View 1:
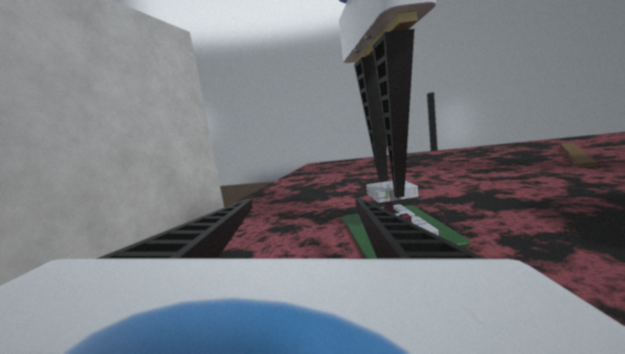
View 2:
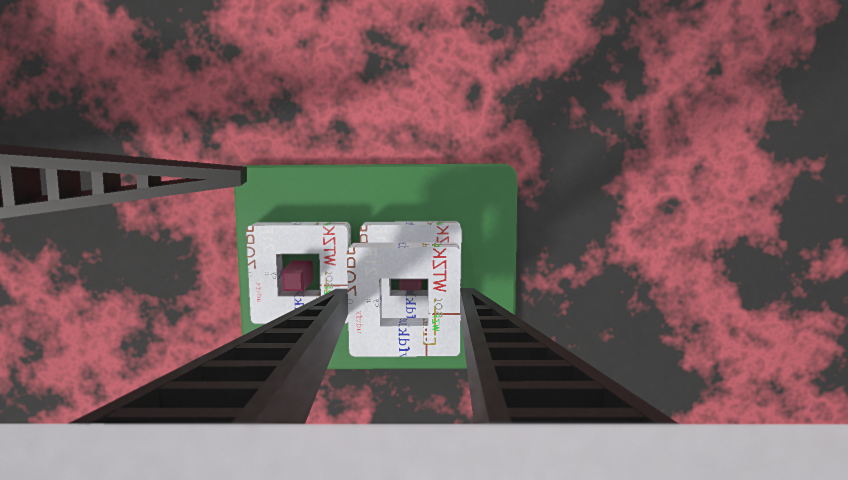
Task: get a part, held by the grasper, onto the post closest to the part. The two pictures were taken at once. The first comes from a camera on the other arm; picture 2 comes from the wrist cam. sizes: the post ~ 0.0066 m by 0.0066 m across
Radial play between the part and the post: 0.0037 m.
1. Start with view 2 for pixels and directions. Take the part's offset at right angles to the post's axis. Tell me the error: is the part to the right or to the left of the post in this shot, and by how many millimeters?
To the left, 1 millimeter

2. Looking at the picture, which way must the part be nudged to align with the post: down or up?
Up

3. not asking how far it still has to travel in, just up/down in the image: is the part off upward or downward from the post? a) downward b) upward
a
